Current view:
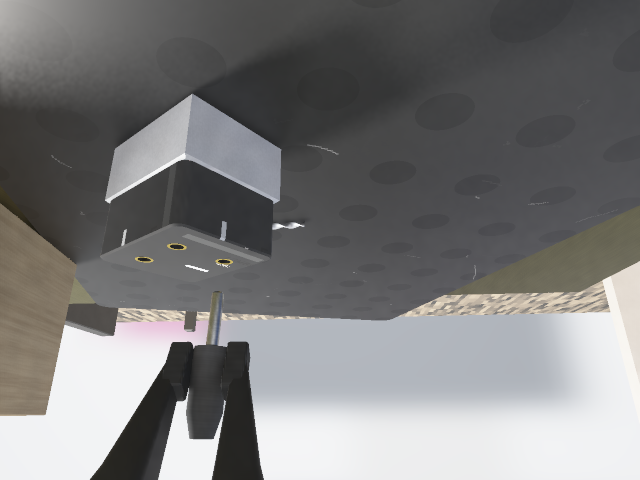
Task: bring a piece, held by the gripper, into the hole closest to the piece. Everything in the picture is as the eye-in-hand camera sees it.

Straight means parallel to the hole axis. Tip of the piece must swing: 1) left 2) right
1
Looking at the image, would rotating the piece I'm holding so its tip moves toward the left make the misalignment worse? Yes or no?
No
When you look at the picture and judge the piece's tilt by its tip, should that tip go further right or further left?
The tip should go further left.
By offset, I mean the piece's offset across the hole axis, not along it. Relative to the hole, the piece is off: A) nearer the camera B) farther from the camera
A
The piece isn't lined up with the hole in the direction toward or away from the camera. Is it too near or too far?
Too near
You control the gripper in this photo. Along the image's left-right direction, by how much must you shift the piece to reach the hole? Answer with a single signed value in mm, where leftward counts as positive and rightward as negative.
-1.2 mm
